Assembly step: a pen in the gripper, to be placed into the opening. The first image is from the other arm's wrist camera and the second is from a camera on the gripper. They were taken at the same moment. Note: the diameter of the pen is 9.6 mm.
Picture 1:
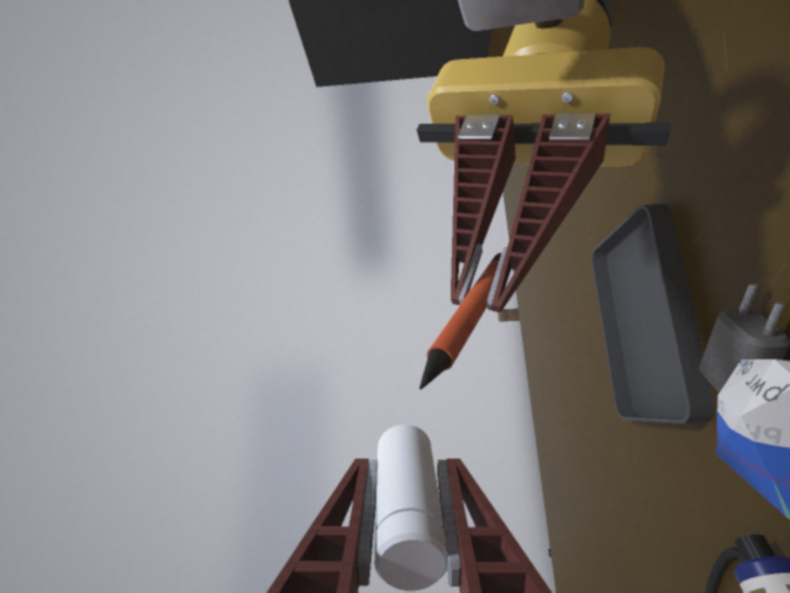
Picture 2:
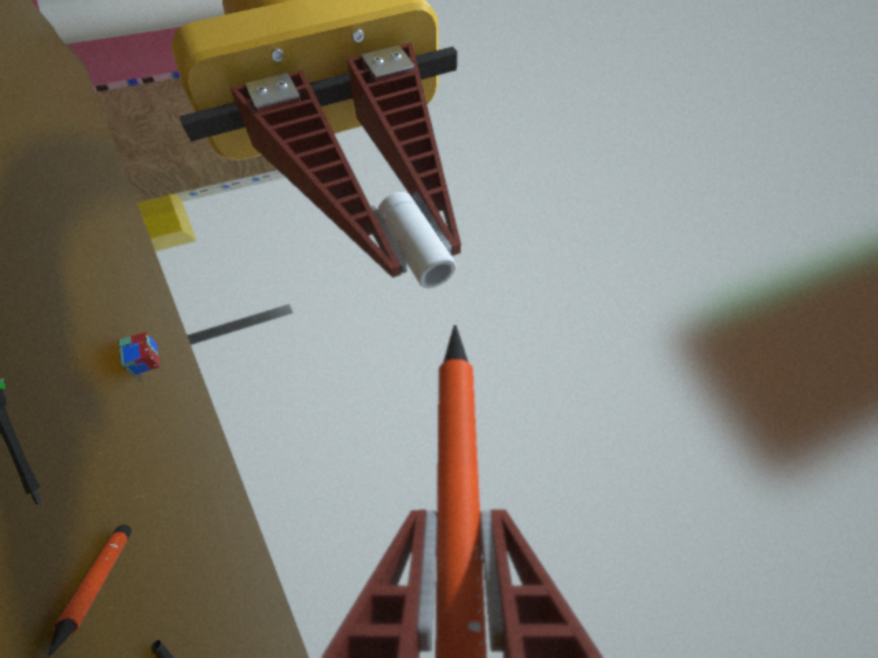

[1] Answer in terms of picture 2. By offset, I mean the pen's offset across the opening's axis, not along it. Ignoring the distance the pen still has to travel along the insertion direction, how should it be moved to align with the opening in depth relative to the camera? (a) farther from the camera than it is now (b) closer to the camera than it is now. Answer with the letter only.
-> a
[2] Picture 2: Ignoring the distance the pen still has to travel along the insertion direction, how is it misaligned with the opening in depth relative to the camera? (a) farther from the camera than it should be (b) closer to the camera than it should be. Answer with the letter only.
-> b
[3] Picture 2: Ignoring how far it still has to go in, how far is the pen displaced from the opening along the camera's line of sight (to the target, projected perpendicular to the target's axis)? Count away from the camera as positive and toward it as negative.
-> -6.0 mm
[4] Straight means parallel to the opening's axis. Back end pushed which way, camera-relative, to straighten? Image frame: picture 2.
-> Away from the camera.
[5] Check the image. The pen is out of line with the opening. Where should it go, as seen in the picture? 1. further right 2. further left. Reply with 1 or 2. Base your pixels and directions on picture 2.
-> 1
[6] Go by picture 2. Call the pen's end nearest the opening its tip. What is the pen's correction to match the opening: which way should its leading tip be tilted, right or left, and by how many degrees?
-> Left, 22 degrees
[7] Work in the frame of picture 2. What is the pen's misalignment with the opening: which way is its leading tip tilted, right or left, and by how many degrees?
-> Right, 22 degrees
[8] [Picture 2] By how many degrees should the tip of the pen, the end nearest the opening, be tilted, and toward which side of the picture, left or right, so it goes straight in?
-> 22° to the left
